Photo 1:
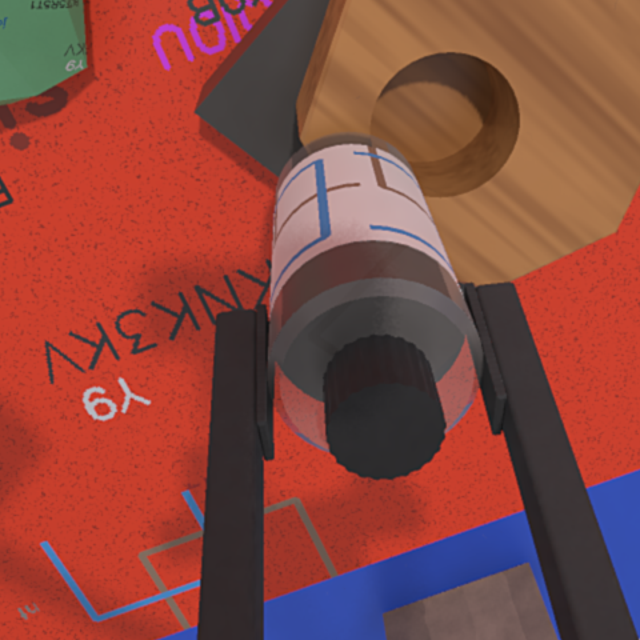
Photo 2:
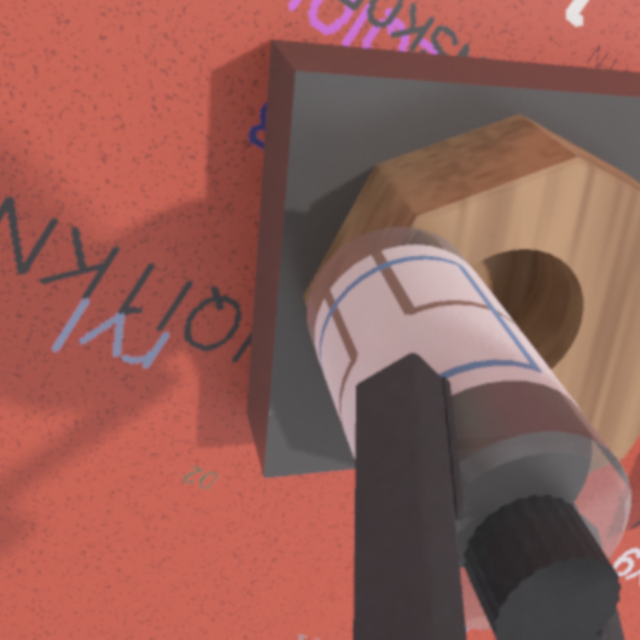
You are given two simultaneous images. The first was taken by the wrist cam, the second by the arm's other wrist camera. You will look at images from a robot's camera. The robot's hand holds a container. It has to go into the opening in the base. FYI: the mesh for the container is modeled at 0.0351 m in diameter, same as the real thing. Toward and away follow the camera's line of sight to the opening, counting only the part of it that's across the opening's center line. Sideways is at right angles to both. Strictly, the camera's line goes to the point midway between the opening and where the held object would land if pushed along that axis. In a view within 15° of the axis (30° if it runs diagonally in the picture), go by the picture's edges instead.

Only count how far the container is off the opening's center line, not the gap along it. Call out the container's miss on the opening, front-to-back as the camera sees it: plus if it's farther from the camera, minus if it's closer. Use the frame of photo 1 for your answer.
+6 mm

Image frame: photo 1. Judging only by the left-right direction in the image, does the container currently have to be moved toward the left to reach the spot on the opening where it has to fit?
No

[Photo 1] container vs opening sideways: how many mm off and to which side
29 mm, left

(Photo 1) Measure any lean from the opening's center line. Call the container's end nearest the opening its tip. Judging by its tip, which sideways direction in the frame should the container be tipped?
Left

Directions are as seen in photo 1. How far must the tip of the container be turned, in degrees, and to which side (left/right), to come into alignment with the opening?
2 degrees, left

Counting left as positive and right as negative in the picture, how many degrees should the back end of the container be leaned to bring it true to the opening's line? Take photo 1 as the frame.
-2°
